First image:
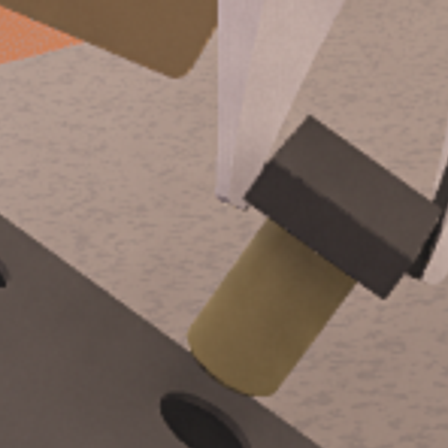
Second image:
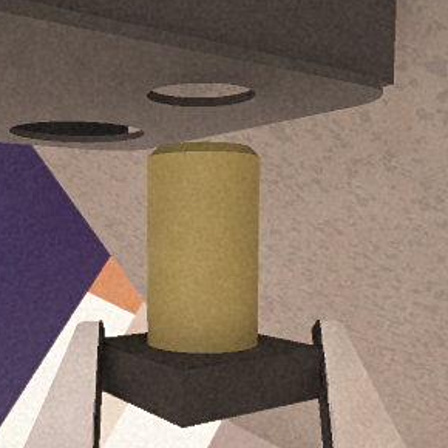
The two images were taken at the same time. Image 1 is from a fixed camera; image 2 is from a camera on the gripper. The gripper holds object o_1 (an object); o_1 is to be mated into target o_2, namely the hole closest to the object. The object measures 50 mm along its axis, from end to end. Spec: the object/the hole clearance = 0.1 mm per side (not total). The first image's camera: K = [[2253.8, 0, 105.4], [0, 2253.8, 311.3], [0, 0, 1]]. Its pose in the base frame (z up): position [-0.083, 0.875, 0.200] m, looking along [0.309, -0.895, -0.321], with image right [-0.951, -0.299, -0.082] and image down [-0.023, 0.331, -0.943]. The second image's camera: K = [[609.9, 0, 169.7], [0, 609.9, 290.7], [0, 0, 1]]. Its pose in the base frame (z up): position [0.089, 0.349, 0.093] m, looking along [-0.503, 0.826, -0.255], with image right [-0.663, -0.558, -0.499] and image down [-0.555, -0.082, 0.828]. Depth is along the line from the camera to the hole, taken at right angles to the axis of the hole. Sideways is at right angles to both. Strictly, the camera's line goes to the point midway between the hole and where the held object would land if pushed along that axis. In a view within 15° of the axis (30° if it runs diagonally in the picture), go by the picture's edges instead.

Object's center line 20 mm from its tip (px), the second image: (202, 248)
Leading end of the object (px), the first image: (227, 366)
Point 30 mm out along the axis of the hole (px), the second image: (200, 239)
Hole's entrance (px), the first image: (206, 429)

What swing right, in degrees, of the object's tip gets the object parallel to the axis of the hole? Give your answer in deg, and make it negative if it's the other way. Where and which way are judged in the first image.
0
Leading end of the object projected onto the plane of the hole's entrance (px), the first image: (198, 406)
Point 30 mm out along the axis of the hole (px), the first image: (283, 323)
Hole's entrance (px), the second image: (200, 96)
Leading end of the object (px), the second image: (203, 148)
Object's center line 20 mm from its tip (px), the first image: (279, 295)

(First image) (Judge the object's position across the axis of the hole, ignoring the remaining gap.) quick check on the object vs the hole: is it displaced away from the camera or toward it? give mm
away from the camera, 6.2 mm
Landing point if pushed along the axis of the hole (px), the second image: (203, 87)
